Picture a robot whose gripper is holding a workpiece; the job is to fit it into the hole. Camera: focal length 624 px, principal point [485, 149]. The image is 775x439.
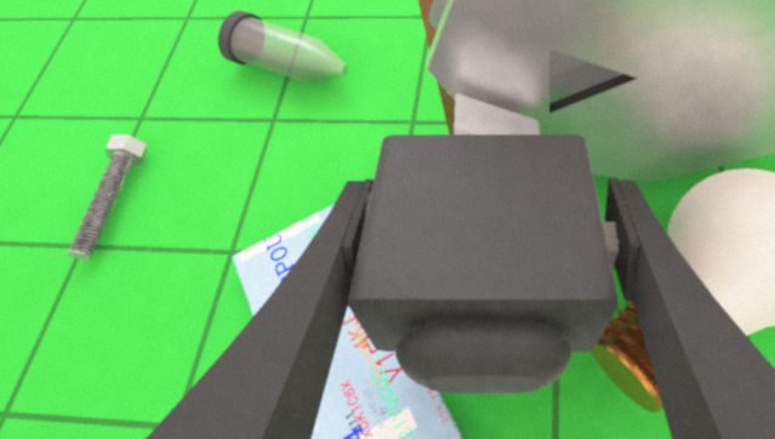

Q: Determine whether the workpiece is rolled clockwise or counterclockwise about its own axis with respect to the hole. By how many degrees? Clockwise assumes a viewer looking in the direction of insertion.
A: clockwise, 4 degrees
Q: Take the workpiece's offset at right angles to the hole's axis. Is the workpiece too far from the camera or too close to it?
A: Too far from the camera, by 11.8 mm.
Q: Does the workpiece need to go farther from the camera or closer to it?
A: Closer to the camera, by 11.8 mm.
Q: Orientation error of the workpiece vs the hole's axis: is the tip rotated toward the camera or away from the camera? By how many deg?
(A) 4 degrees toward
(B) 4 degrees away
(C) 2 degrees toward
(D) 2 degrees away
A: C
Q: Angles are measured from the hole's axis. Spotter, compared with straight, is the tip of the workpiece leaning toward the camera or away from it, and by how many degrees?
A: Toward the camera, 2°
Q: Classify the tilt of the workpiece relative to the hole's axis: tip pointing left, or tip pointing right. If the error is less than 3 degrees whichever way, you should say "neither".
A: neither
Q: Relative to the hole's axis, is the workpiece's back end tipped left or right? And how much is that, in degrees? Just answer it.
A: left, 1 degree
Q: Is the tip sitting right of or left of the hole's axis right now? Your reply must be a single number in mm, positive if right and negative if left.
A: -26.9
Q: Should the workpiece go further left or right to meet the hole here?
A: right
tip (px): [484, 119]
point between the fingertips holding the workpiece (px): [490, 203]
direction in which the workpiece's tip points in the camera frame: [0.00, -0.85, 0.52]
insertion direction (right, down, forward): [-0.01, -0.84, 0.55]
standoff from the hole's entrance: 2.3 mm
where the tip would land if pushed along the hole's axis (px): [484, 113]
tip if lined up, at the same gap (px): [579, 88]
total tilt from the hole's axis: 2 degrees
